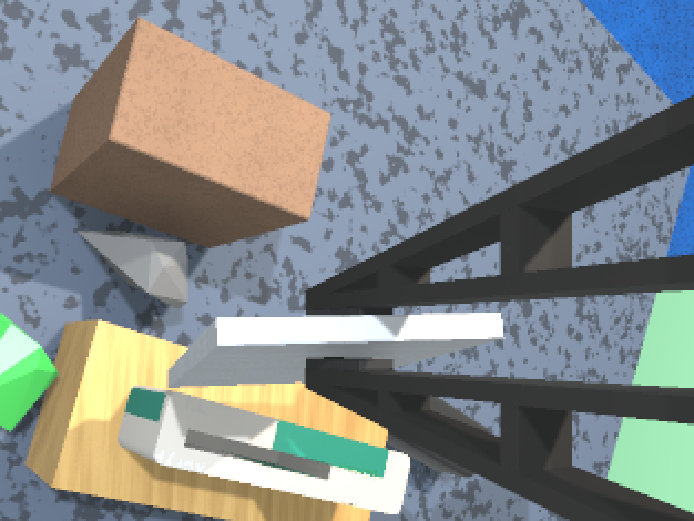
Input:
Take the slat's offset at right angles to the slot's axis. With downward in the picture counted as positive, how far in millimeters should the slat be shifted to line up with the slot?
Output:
+23.5 mm

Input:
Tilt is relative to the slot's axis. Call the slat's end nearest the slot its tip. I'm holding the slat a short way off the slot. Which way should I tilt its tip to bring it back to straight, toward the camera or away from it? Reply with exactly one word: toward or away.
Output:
toward

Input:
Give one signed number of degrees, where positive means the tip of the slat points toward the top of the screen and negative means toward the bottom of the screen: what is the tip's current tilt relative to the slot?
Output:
-5.5

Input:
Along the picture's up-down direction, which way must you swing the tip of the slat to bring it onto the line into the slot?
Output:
Upward

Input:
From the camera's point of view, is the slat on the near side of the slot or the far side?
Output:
The near side.

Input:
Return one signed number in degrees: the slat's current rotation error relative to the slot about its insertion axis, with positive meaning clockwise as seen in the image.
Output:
-16.1

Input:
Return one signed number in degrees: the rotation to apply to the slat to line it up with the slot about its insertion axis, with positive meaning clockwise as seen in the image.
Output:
16.1

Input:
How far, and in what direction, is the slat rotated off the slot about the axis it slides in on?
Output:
16.1 degrees counterclockwise
